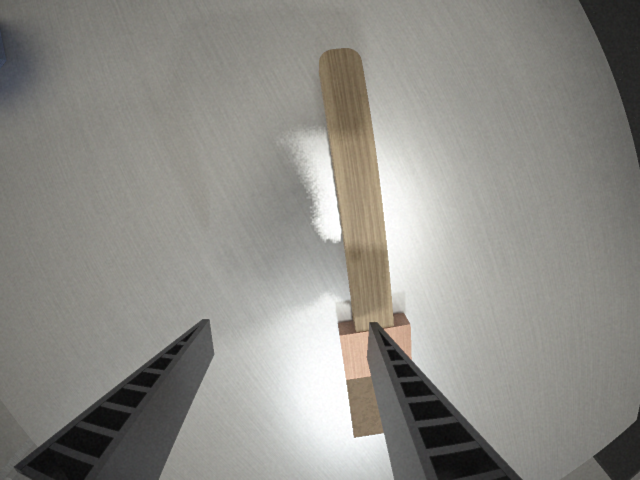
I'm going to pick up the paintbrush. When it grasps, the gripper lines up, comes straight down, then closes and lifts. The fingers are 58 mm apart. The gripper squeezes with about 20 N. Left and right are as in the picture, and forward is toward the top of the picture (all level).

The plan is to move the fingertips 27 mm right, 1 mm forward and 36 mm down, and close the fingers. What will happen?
It's held firmly, and lifts cleanly.
